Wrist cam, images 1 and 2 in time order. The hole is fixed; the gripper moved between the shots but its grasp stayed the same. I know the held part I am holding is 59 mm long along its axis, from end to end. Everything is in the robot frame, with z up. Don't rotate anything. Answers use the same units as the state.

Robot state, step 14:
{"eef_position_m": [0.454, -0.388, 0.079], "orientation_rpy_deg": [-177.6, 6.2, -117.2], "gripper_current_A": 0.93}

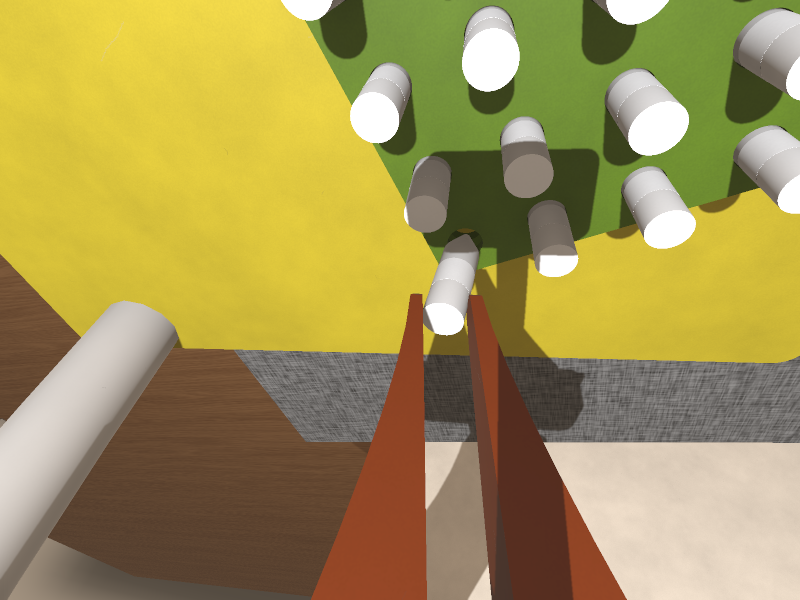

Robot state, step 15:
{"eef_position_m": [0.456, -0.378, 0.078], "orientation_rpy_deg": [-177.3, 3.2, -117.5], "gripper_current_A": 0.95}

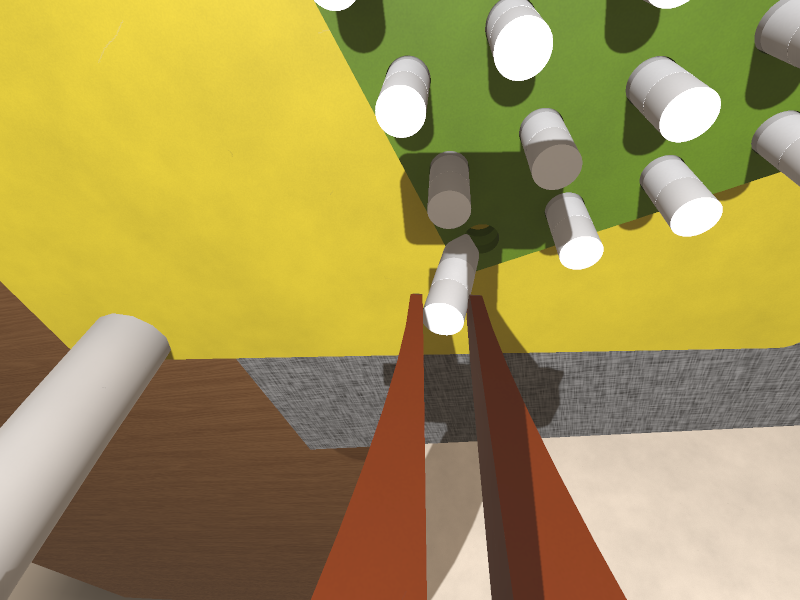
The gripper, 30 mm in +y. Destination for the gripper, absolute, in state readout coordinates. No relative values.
[0.456, -0.348, 0.078]
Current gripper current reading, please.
0.95 A
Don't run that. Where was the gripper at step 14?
[0.454, -0.388, 0.079]
